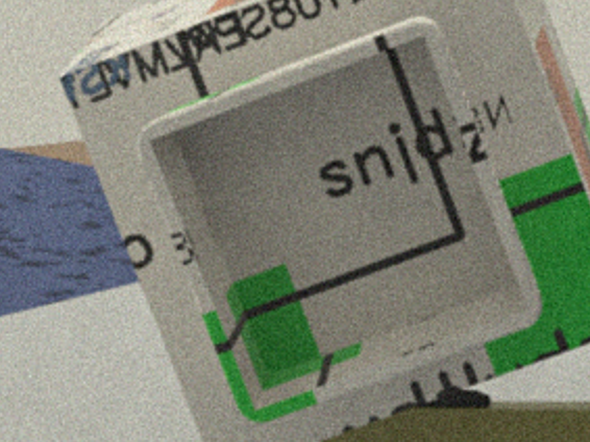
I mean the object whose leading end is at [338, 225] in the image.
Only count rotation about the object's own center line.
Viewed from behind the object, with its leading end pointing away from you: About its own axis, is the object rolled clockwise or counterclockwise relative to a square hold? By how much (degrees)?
24 deg clockwise
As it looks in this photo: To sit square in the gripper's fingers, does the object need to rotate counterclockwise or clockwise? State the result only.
Clockwise
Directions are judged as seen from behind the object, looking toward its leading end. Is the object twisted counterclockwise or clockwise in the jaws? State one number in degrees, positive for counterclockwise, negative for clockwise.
-24
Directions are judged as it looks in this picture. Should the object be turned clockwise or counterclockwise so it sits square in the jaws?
Clockwise
